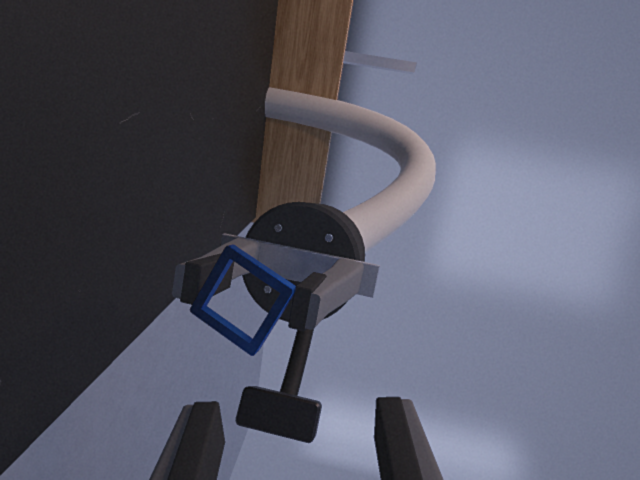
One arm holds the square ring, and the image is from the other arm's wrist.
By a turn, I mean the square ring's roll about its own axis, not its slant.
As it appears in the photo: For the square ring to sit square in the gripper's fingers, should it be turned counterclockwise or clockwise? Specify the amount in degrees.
counterclockwise, 21°
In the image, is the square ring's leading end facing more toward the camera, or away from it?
toward
